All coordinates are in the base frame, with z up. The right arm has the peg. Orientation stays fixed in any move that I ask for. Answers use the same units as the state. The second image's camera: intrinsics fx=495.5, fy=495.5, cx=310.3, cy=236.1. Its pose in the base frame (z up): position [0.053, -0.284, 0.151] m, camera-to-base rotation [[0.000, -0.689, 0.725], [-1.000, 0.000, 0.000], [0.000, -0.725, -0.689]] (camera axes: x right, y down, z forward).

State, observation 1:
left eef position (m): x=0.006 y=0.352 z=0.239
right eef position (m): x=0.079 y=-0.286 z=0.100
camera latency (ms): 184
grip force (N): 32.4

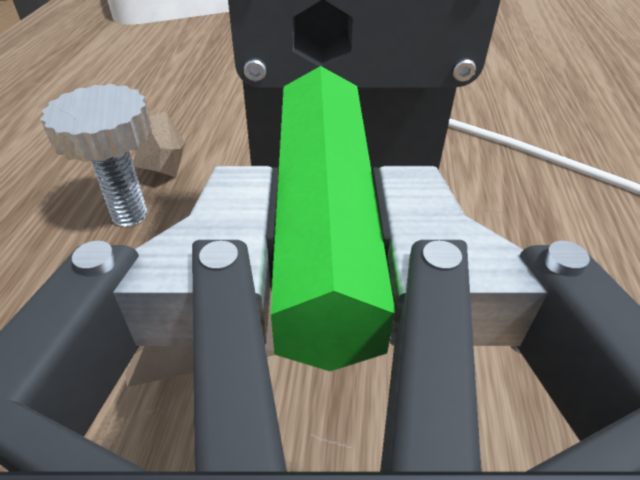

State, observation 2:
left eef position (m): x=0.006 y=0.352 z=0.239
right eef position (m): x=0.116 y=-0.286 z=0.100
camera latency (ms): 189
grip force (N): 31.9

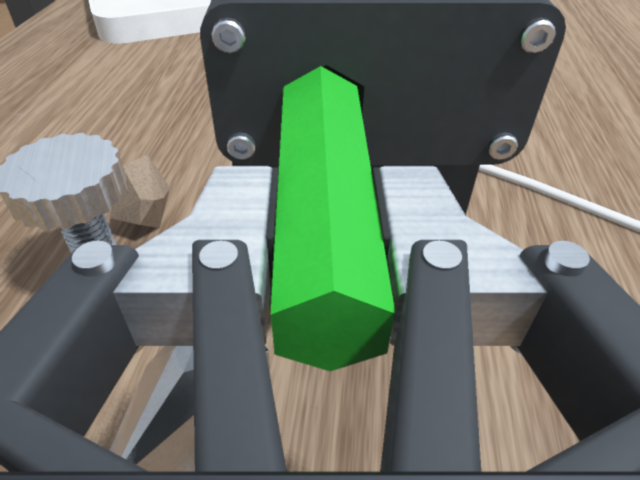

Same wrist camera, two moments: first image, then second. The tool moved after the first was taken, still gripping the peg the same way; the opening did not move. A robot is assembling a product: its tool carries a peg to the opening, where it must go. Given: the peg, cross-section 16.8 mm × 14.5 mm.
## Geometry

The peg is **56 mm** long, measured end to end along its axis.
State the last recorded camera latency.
189 ms

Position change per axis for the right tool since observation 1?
x=0.037 y=0.000 z=0.000

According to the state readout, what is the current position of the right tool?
x=0.116 y=-0.286 z=0.100
